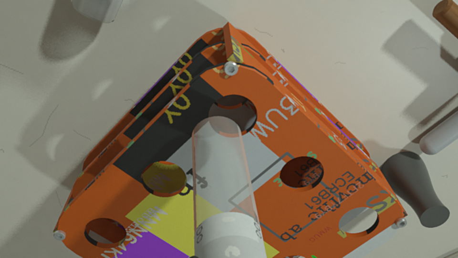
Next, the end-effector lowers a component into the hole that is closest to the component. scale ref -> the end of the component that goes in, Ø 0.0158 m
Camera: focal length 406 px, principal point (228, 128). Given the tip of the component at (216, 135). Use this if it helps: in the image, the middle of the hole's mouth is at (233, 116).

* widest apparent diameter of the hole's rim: 49 px
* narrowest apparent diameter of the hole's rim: 43 px
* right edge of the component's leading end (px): (238, 133)
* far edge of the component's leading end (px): (218, 153)
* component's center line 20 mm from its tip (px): (221, 176)
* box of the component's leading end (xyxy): [194, 116, 238, 153]
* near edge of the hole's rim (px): (231, 94)
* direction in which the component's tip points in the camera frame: [-0.09, -0.55, 0.83]
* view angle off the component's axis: 34.7 degrees
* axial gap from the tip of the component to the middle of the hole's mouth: 7.0 mm
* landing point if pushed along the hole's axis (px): (216, 124)
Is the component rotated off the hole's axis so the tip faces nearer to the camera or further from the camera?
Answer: nearer
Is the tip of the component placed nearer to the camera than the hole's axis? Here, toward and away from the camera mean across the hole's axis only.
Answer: no
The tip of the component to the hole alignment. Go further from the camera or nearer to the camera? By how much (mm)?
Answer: 2.5 mm nearer
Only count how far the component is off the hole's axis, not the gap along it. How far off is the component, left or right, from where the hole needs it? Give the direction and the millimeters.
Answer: 5.9 mm left
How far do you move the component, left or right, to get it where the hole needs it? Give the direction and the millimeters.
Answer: 5.9 mm right
